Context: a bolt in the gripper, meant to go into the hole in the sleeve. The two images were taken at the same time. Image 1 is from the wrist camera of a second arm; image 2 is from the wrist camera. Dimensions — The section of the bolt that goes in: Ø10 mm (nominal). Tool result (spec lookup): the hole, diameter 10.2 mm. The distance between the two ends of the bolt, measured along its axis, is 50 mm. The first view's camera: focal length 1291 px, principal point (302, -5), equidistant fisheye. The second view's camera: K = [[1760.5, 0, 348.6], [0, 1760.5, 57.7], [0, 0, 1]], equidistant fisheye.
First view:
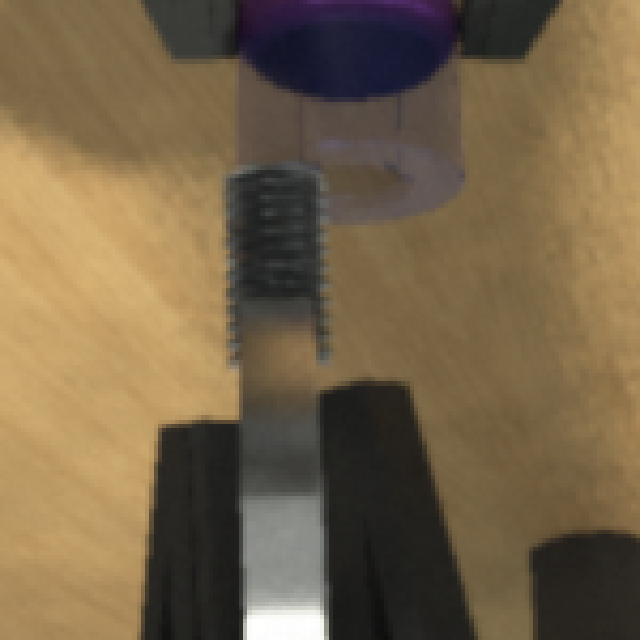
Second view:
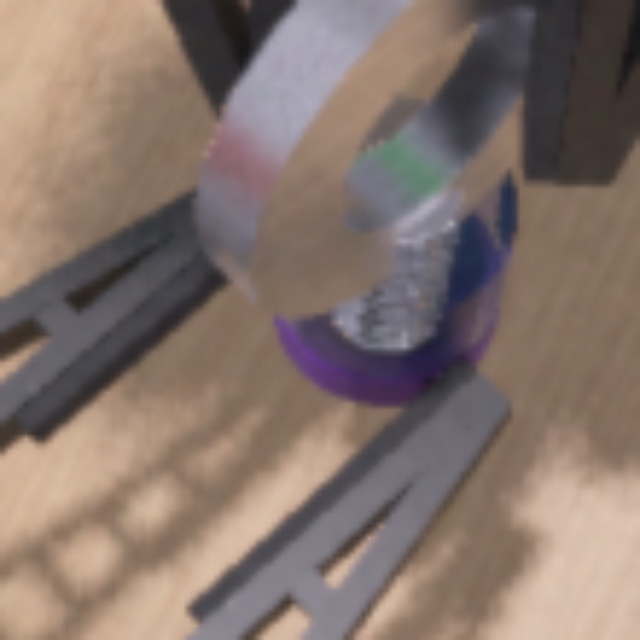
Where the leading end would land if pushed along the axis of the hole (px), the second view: (385, 312)
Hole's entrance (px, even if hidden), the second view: (392, 202)
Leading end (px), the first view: (273, 174)
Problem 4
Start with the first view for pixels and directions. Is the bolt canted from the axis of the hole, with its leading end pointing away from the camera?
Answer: No
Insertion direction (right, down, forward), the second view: [-0.01, 0.53, 0.85]
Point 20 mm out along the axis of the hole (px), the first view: (353, 380)
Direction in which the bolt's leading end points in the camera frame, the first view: [-0.04, -0.91, 0.41]
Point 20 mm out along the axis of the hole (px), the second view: (401, 88)
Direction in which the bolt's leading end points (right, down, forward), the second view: [-0.05, 0.60, 0.80]
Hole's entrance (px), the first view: (350, 187)
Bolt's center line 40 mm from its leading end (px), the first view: (288, 601)
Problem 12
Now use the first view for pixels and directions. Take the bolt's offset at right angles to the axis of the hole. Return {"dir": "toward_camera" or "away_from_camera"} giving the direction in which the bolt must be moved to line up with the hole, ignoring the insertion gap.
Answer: {"dir": "away_from_camera"}
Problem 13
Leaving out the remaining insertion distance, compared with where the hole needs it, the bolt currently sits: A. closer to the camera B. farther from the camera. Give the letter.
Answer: A
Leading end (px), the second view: (385, 304)
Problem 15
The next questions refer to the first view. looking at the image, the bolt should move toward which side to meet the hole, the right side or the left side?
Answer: the right side
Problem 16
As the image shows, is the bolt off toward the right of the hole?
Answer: No
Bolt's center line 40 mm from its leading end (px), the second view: (425, 20)
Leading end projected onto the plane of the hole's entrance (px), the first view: (273, 157)
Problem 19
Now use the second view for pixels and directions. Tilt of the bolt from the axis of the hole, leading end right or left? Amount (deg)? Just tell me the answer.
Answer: Left, 2 degrees
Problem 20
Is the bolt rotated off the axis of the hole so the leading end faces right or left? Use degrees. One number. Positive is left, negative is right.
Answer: 2
